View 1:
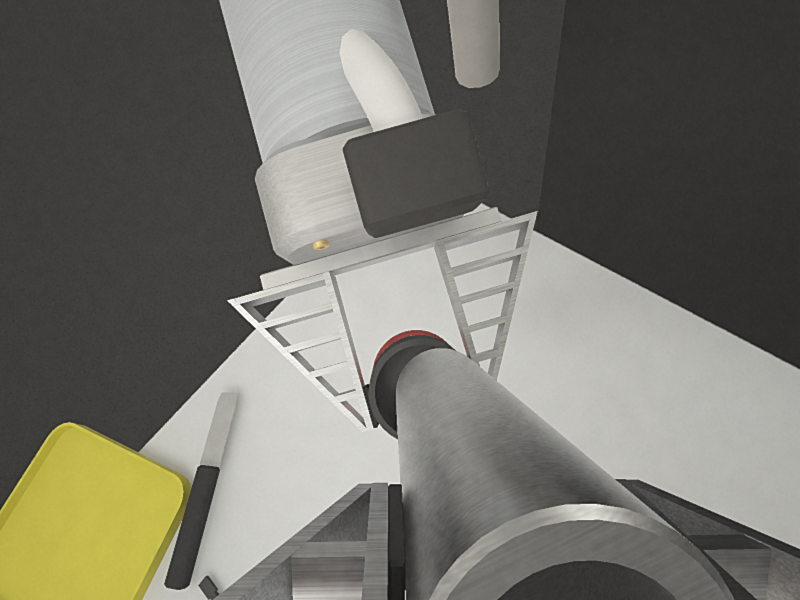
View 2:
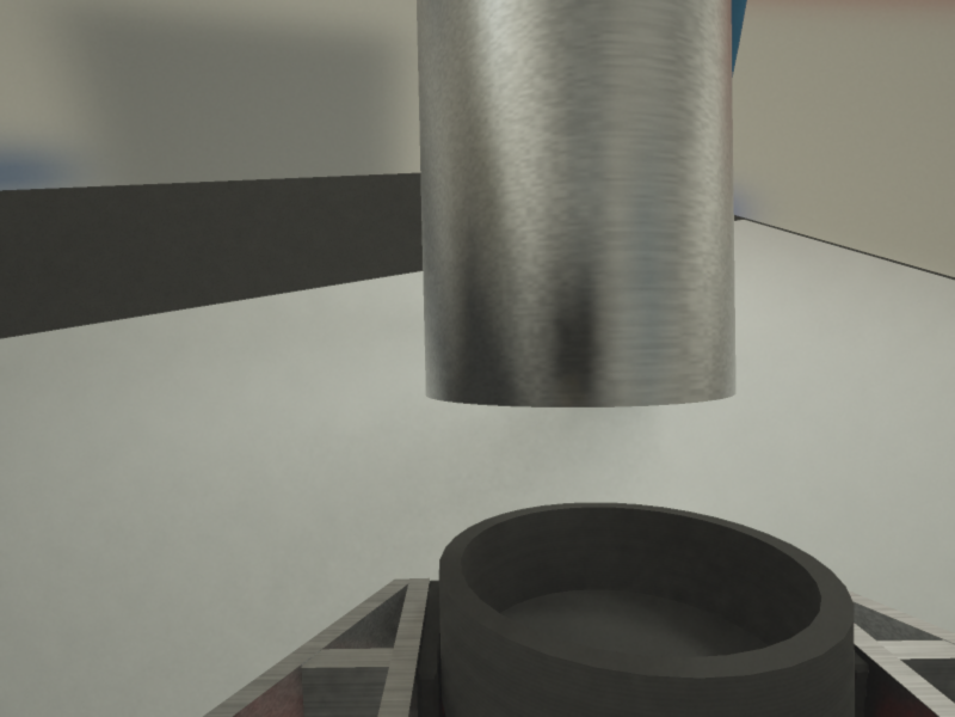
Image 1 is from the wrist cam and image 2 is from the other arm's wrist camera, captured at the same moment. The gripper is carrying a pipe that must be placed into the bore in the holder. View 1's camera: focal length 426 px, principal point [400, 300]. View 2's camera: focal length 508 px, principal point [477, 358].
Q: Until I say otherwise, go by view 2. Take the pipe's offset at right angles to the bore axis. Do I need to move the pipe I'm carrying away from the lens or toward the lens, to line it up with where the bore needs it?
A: I need to move it away from the lens.

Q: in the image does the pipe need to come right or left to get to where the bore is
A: right
